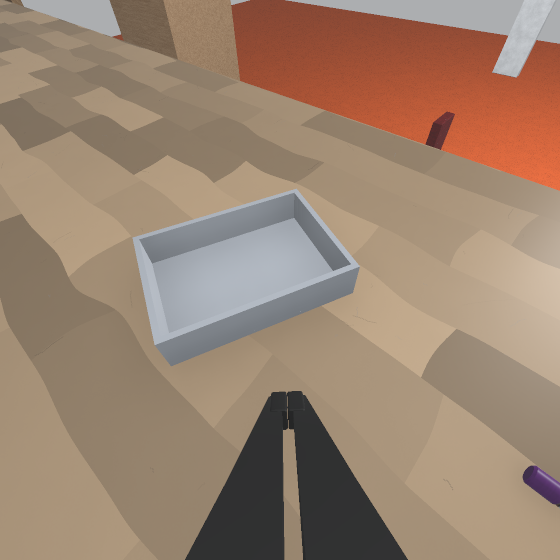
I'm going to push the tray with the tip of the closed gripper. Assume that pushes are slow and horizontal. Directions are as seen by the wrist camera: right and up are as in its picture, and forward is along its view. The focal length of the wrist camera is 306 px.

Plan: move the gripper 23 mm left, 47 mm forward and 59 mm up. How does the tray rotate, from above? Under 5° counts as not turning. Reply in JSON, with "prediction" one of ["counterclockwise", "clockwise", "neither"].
{"prediction": "neither"}

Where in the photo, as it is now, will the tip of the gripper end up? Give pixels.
(250, 279)

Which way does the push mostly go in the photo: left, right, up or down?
up

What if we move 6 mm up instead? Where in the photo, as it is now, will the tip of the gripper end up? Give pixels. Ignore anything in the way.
(286, 387)

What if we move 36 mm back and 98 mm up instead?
(289, 172)

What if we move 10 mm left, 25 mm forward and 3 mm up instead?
(268, 378)
